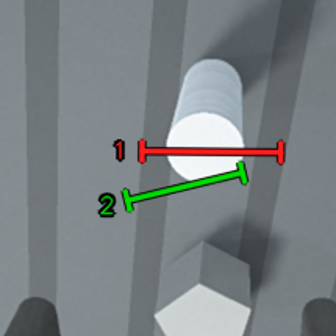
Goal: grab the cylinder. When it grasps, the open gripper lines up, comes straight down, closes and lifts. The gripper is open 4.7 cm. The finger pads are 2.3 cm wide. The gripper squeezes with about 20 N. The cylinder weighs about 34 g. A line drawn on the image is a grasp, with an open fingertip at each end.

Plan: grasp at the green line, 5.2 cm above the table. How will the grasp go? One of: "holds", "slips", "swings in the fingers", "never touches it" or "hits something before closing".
hits something before closing
